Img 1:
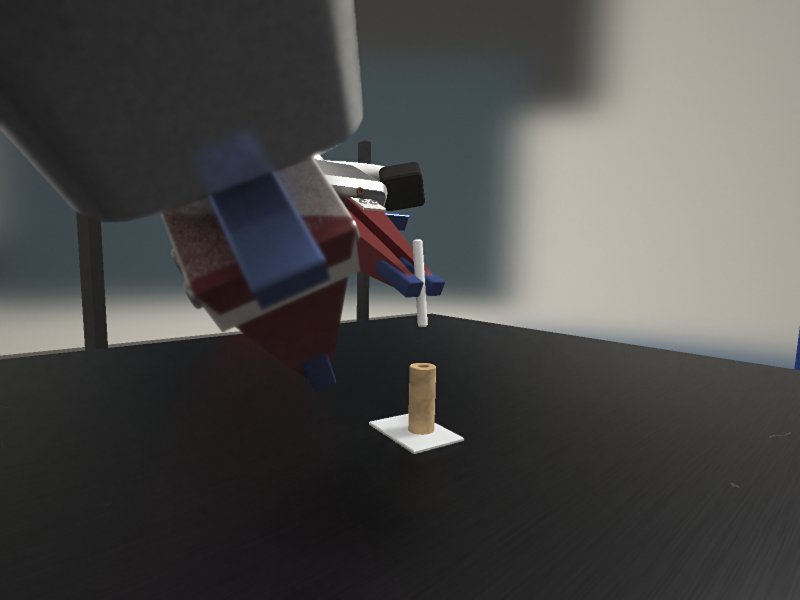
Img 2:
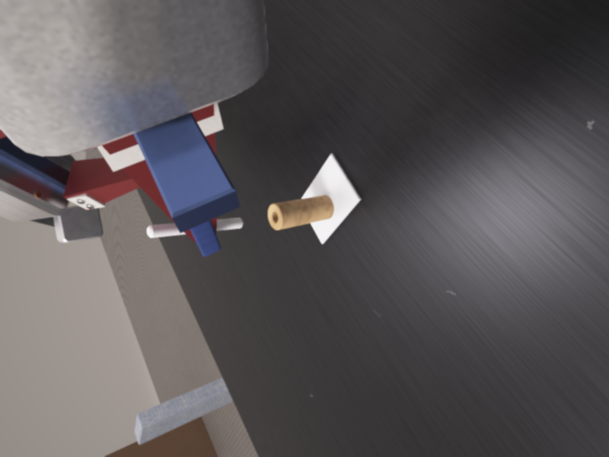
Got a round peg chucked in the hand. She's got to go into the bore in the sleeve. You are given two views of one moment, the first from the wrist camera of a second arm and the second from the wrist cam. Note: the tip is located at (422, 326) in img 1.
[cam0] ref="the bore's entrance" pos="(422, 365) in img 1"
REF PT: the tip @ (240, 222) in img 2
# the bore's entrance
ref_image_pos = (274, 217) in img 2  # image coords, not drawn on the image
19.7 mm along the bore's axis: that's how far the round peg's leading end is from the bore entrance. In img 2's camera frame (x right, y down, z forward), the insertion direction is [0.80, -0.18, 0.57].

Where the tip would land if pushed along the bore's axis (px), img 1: (421, 365)
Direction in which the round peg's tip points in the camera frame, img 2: [0.73, -0.10, 0.68]
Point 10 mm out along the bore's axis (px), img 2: (257, 220)
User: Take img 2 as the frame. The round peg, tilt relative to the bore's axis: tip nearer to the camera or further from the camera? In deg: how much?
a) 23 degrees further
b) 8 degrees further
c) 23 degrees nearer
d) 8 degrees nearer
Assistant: b
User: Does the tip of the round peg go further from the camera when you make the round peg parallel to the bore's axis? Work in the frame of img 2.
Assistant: No
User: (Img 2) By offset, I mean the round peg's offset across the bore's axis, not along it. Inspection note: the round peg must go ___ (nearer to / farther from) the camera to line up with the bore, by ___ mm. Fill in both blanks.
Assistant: Farther from, 1.6 mm
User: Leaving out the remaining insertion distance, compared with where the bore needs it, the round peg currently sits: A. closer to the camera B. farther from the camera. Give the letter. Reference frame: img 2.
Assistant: A
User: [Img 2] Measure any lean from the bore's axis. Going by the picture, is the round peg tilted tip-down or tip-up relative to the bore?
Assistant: tip-down
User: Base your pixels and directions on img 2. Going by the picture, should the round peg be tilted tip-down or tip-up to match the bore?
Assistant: tip-up
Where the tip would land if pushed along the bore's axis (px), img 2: (276, 216)
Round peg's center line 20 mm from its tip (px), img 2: (202, 226)
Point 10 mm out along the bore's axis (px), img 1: (423, 346)
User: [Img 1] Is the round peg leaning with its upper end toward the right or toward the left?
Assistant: Its upper end is leaning toward the left.
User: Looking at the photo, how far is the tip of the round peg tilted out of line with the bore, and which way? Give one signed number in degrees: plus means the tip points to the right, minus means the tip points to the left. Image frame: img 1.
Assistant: 5°
